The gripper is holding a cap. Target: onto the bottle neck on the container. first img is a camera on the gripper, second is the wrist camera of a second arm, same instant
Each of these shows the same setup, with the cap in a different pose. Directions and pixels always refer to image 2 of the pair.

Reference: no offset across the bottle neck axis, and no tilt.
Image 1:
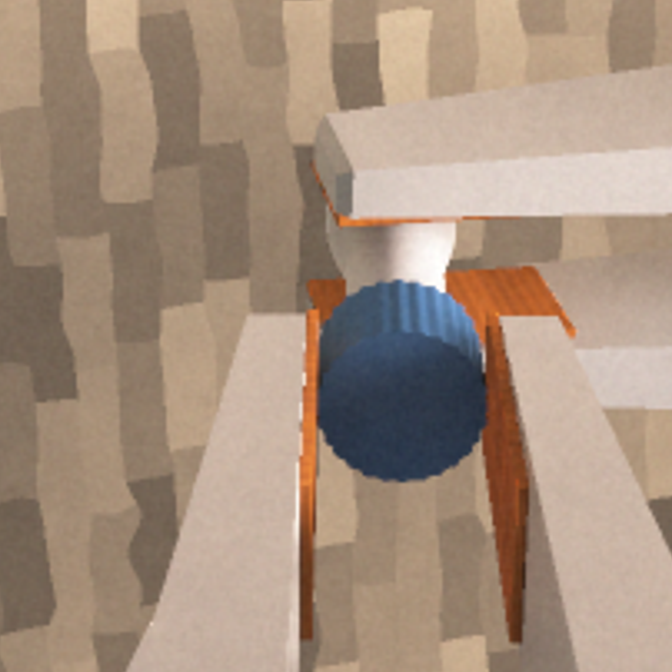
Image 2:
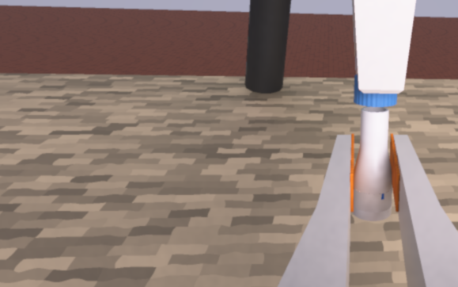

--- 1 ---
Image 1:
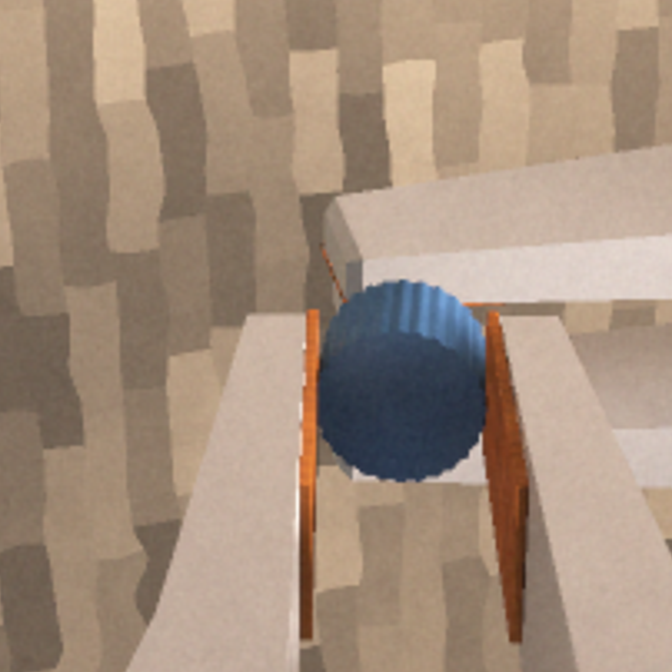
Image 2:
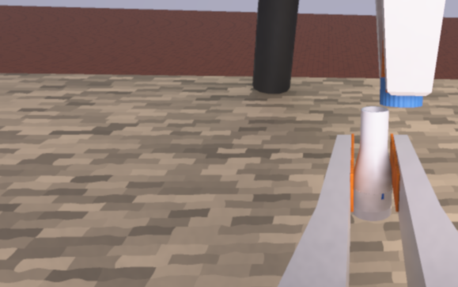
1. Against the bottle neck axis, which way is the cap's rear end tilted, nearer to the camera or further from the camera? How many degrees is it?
4.8 degrees further
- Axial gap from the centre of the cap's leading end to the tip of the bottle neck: 0.0023 m

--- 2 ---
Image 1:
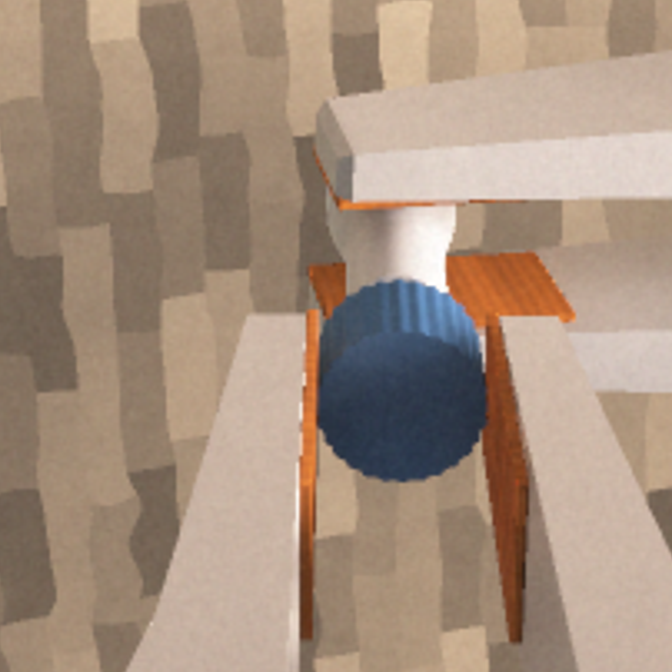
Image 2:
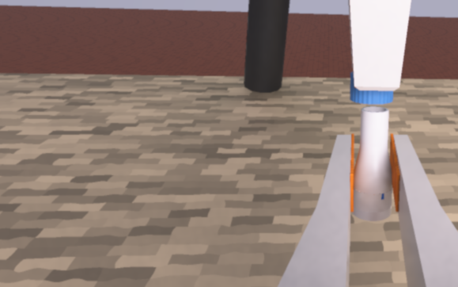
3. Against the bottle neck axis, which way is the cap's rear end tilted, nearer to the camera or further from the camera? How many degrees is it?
0.0 degrees
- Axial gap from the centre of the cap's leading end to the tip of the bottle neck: 0.0043 m

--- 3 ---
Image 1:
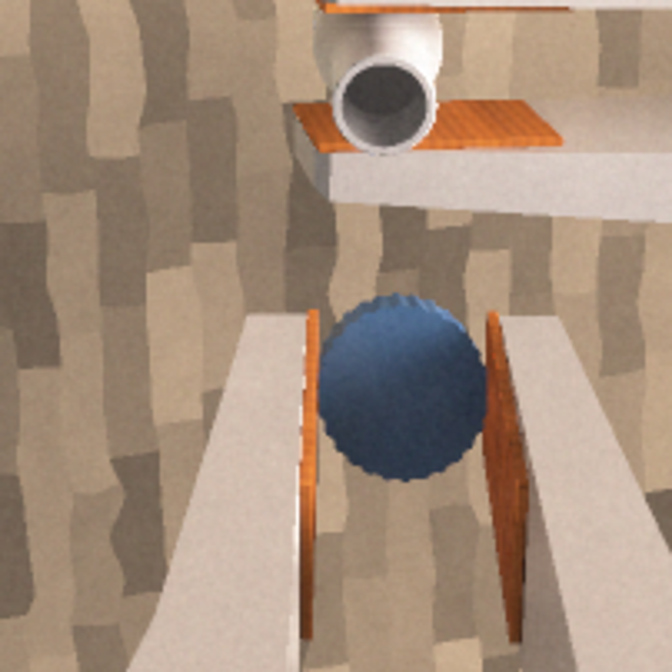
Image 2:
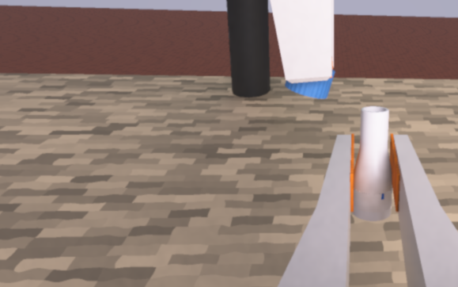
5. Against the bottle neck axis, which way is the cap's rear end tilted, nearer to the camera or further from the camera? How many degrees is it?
0.7 degrees nearer
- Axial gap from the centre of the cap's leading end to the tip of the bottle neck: 0.0080 m
